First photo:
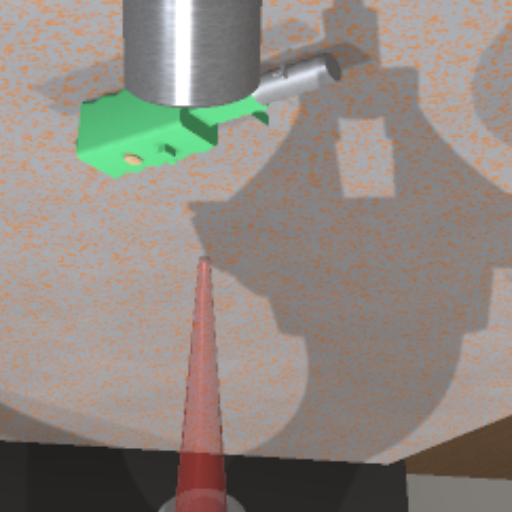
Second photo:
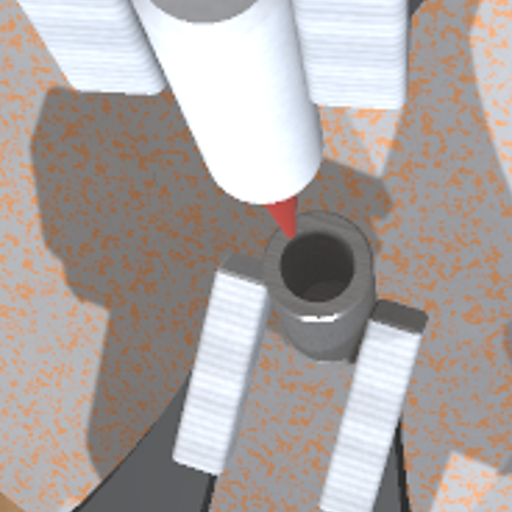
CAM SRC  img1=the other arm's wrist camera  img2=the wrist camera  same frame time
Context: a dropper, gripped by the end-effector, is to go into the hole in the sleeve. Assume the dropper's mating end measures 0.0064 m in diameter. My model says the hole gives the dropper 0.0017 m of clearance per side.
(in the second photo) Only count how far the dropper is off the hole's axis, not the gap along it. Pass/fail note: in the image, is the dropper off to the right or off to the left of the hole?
Off to the left
